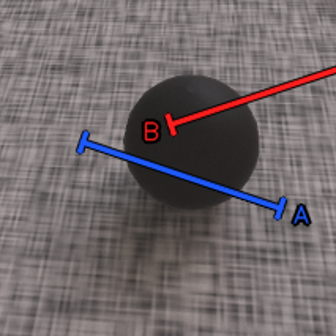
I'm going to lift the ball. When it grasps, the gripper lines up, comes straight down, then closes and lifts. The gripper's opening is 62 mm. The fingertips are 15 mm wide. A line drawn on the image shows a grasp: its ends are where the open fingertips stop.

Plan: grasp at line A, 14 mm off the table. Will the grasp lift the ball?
Yes
